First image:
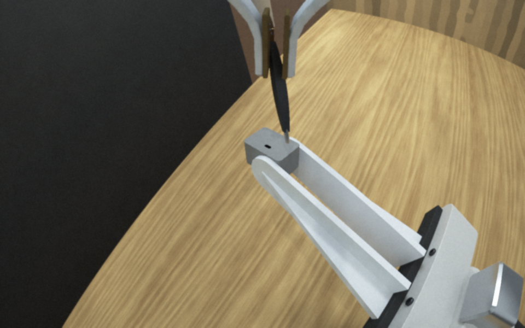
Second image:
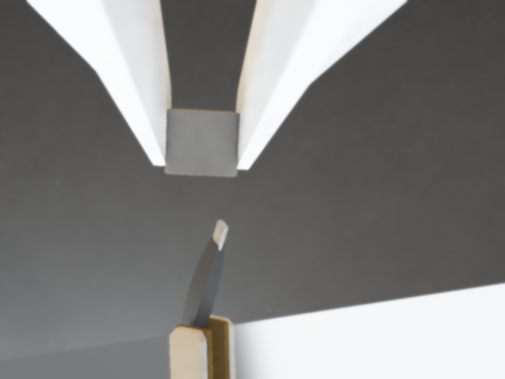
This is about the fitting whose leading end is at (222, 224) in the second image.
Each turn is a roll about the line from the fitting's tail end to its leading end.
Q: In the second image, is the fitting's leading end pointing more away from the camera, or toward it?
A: Toward

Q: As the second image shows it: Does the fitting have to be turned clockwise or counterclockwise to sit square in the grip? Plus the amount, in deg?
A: Counterclockwise, 20°

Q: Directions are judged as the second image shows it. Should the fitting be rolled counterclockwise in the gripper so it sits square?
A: Yes

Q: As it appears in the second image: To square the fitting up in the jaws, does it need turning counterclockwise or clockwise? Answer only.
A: Counterclockwise
